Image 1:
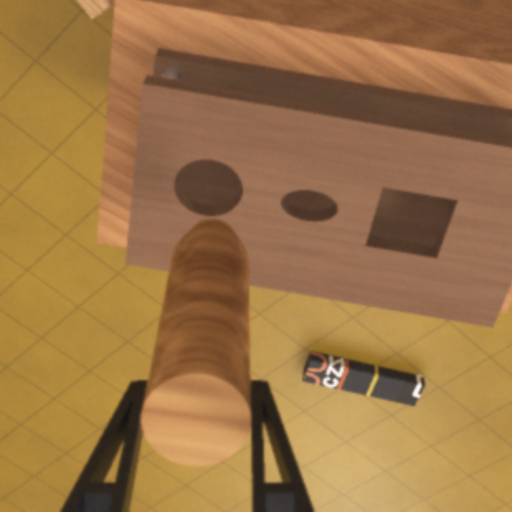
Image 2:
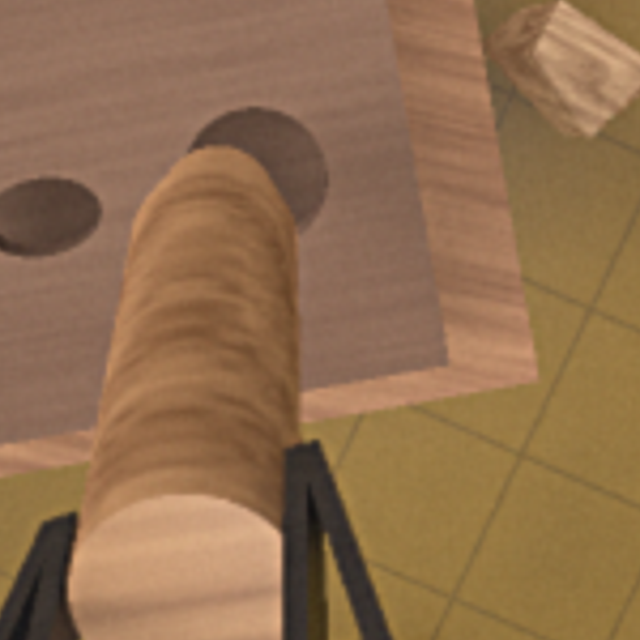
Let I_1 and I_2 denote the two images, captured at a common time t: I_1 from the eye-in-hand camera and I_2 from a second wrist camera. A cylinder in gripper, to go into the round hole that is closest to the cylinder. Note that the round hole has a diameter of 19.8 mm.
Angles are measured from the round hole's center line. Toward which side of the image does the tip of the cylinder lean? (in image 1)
Left
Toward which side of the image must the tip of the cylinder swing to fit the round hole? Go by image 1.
Right
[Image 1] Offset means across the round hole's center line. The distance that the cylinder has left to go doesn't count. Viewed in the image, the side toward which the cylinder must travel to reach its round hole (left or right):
Left
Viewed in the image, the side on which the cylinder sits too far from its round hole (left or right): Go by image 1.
Right
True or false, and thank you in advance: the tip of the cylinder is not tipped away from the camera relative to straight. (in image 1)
False
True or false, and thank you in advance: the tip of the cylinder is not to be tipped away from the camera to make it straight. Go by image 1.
True
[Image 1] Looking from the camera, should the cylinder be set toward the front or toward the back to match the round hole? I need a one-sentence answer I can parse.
It should be set toward the front.
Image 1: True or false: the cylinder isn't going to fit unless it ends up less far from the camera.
True
